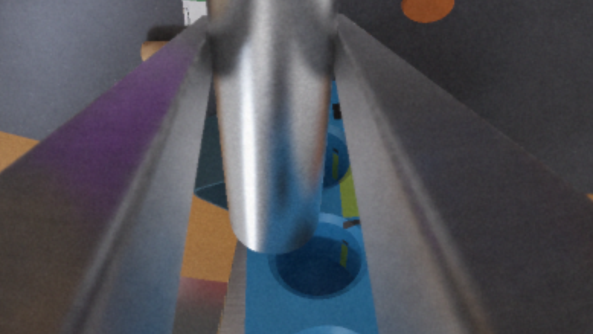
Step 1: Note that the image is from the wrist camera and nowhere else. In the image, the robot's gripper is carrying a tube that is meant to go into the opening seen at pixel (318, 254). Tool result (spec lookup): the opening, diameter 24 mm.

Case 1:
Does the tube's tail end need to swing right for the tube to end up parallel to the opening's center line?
No
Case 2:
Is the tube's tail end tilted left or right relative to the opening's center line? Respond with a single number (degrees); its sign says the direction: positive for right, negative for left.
+3
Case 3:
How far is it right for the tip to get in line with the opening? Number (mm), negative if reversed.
+11.5
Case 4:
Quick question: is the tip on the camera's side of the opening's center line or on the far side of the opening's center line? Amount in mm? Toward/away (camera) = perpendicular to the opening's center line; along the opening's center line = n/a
Far side, 7.1 mm
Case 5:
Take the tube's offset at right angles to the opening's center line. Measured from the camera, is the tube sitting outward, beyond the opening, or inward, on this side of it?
Outward
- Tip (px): (274, 216)
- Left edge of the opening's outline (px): (274, 256)
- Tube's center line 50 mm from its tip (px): (273, 91)
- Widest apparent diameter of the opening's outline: 87 px
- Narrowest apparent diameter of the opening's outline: 74 px
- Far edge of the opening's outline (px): (316, 218)
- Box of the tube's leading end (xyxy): [230, 181, 318, 253]
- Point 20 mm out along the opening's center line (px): (319, 219)
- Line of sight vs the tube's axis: 31°
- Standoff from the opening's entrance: 10.9 mm
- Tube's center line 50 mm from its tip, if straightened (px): (262, 91)
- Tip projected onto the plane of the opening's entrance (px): (276, 235)
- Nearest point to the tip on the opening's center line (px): (319, 236)
